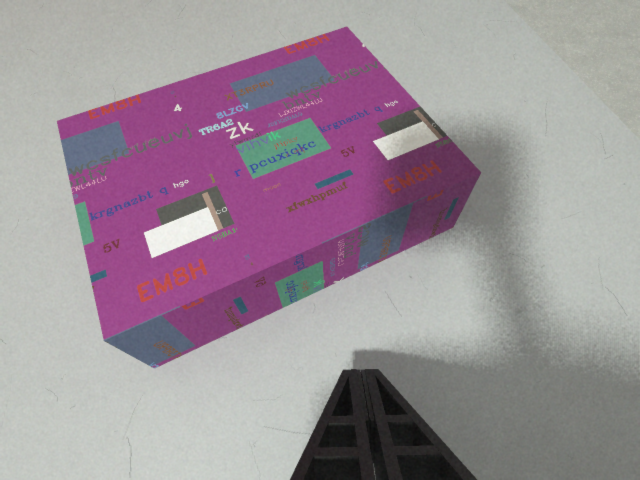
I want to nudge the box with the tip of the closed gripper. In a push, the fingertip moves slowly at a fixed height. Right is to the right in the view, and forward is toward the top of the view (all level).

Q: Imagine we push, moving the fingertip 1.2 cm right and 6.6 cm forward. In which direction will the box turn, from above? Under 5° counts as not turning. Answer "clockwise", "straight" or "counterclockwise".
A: counterclockwise
